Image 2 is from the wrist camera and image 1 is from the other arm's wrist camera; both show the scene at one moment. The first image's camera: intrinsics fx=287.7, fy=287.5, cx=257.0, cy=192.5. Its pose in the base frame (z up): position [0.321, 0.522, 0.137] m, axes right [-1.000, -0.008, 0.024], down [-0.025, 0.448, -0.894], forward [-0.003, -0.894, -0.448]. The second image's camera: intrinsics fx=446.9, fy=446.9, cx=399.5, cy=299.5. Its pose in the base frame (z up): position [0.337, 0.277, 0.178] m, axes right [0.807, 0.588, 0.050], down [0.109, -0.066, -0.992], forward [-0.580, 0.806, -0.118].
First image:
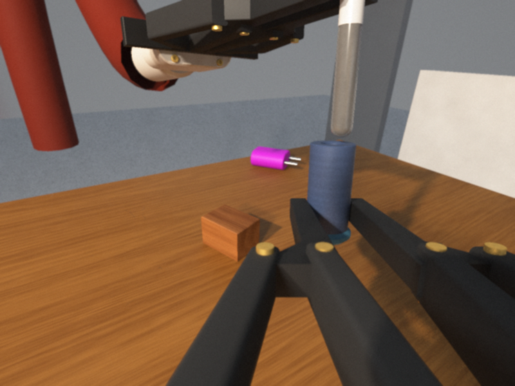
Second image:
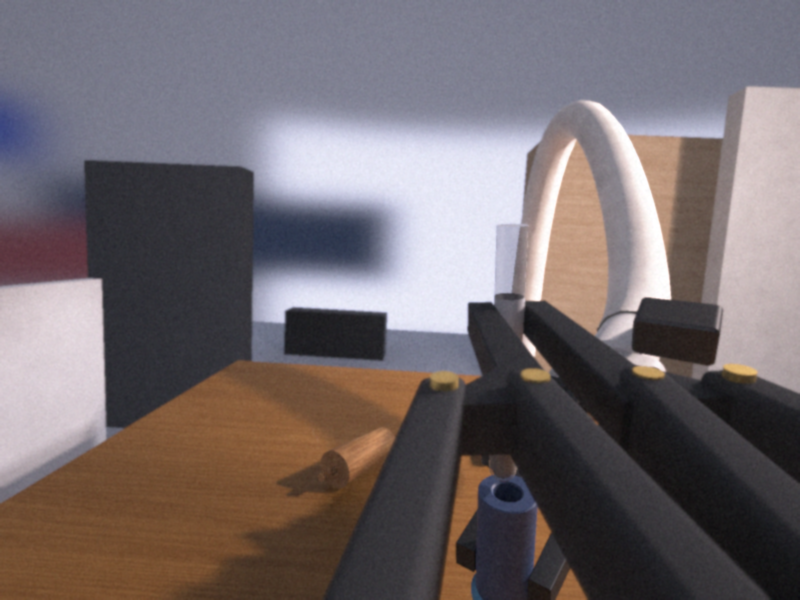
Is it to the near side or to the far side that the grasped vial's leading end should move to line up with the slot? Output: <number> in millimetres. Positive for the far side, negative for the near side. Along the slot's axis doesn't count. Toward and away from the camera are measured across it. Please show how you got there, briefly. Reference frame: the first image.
The first image: tip at (340, 137), slot at (332, 143)
The second image: tip at (502, 478), slot at (507, 491)
Let g be the gap along the axis, d the offset away from the first image's camera, and s the offset to the right in the first image
s ≈ 2.9 mm
In the first image it looks 2.5 mm out along the axis: 0.99 g + 0.13 d = 2.5
In the second image it looks -1.9 mm across the axis (right is positive): -0.59 d - 0.8 s = -1.9
Solving: g = 2.6 mm, d = -0.7 mm
=> 0.7
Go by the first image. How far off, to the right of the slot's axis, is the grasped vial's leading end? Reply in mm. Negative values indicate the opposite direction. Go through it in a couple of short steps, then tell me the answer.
Tip at (340, 137), slot at (332, 143)
Gap along the axis ≈ 2.6 mm
Pushed straight in, it lands at (340, 143)
Its miss has a component of 7.2 px right
Scale that way ≈ 2.52 px/mm
Offset = 7.2 / 2.52 = 2.9 mm
=> 2.9
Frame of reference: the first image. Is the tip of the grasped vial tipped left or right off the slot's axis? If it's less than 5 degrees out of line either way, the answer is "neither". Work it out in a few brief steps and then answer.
Tip at (340, 137)
30 mm back along its center line: (347, 56)
If it were straight, that would be at (347, 56)
The difference has a component of 0.0 px left
At about 2.79 px/mm, that's 0.0 / 2.79 = 0.0 mm
Its rear end leans asin(0.0 / 30) = 0° that way
=> neither
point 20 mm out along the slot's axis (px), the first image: (336, 91)
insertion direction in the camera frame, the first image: [0.00, 0.95, 0.30]
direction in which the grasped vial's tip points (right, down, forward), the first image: [0.00, 0.95, 0.30]
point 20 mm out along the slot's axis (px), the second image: (510, 435)
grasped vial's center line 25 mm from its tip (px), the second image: (504, 408)
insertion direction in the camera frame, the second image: [0.02, 0.97, 0.26]
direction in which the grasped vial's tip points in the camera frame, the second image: [0.02, 0.97, 0.26]
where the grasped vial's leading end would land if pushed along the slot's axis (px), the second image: (501, 485)
